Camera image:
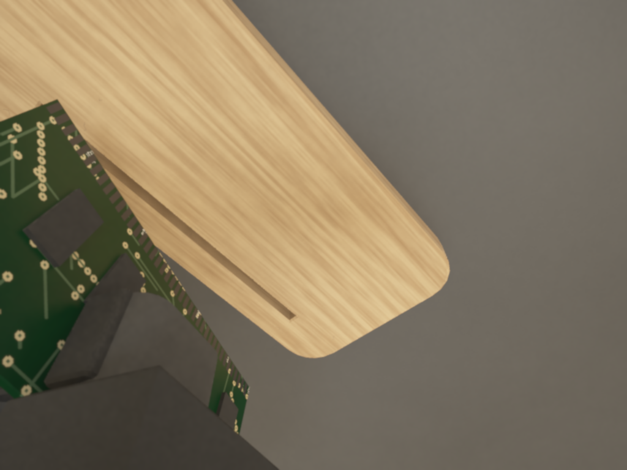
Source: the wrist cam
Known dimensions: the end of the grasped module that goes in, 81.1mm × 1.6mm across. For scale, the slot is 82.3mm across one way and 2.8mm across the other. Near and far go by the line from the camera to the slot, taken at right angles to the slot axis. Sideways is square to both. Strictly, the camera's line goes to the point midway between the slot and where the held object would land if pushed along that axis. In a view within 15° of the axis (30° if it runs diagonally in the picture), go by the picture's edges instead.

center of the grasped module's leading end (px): (171, 275)
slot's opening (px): (183, 228)
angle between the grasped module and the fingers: 10°
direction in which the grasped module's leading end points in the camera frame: [0.05, -0.52, 0.85]
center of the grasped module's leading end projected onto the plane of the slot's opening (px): (194, 235)
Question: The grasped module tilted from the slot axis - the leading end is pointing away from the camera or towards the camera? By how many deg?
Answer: 0°
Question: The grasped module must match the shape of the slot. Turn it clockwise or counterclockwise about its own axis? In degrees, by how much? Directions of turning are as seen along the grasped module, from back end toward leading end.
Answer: 22° counterclockwise
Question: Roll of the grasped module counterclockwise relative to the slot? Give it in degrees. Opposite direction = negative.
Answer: -22
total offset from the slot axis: 3 mm
